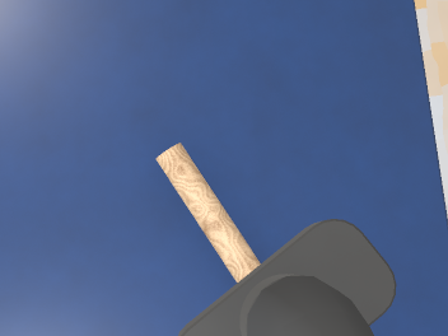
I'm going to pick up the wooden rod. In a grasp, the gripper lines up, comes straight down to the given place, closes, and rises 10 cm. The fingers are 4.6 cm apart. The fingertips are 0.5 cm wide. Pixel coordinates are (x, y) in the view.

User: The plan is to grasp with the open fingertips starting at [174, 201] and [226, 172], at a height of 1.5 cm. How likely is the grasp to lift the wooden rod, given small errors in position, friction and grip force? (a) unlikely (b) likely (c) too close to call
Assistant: c
